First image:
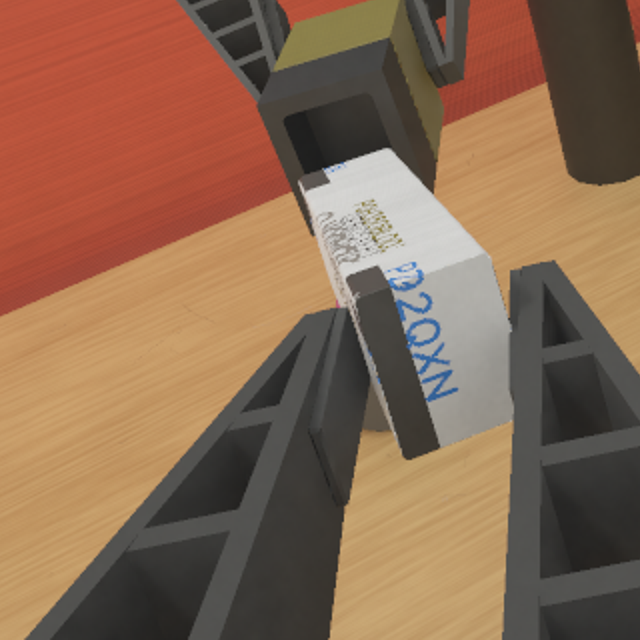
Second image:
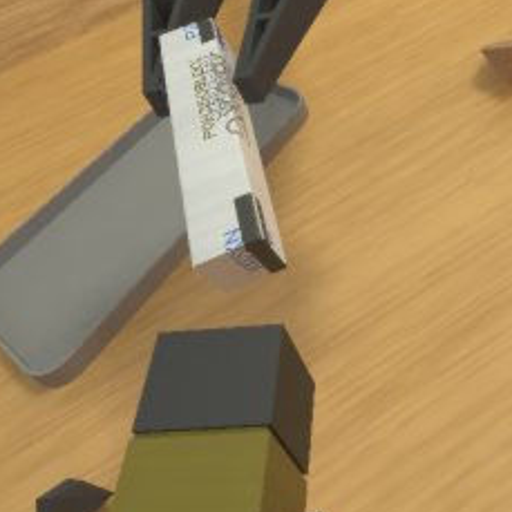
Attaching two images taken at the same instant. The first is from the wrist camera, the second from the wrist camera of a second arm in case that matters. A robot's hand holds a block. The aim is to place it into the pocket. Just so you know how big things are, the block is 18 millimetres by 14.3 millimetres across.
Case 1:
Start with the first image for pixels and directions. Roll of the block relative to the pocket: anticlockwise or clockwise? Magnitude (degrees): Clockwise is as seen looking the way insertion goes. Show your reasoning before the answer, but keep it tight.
Across its tip, its midline runs from (315, 235) to (408, 203)
Matched to the pocket, that would run from (316, 237) to (407, 200)
So it's rolled about 3° clockwise
Final answer: 3 degrees clockwise
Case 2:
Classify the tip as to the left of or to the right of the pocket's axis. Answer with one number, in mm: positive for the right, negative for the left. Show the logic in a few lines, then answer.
Tip at (362, 219), pocket at (345, 155)
Gap along the axis ≈ 19.0 mm
Pushed straight in, it lands at (375, 162)
Its miss has a component of 30.1 px to the right
Scale that way ≈ 6.24 px/mm
Offset = 30.1 / 6.24 = 4.8 mm
Final answer: 4.8
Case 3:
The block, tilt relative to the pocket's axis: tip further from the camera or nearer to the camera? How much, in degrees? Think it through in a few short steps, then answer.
Tip at (362, 219)
50 mm back along its center line: (423, 319)
If it were straight, that would be at (313, 435)
The difference has a component of 119.0 px nearer to the camera
At about 7.59 px/mm, that's 119.0 / 7.59 = 15.7 mm
Its rear end leans asin(15.7 / 50) = 18° that way, so its tip points further from the camera
Final answer: 18 degrees further
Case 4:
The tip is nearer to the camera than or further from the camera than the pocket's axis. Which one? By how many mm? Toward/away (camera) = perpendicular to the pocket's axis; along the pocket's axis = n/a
0.0 mm
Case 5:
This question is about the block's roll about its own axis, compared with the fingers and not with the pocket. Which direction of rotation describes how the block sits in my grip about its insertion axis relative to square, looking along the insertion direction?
Counterclockwise
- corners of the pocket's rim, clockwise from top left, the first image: (280, 117), (370, 91), (409, 192), (322, 216)
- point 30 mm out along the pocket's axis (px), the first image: (319, 248)
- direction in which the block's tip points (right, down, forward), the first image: [-0.26, -0.10, 0.96]
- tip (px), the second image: (242, 267)
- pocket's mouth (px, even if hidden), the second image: (241, 359)
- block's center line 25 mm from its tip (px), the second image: (222, 164)
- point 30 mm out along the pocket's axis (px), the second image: (266, 211)
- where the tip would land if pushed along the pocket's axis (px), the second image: (224, 367)
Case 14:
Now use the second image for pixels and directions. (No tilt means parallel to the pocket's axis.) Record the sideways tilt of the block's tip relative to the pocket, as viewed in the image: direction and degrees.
Right, 21°
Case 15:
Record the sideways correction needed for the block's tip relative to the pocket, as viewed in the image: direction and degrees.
Left, 21°
